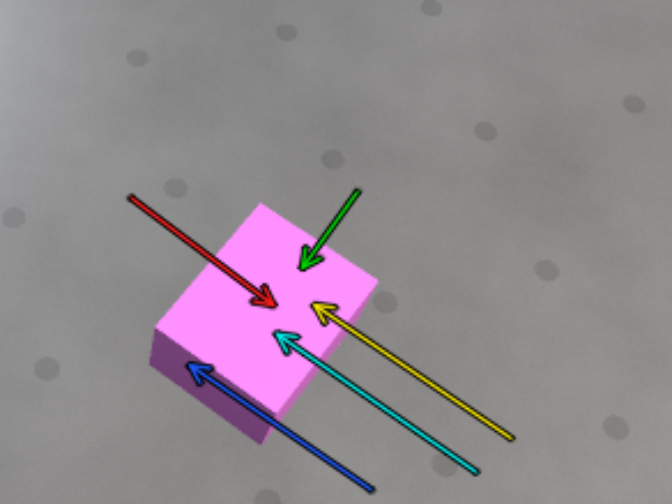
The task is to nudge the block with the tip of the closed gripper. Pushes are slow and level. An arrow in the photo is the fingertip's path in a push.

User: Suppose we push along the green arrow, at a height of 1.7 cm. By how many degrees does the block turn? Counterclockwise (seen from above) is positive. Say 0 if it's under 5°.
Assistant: 0
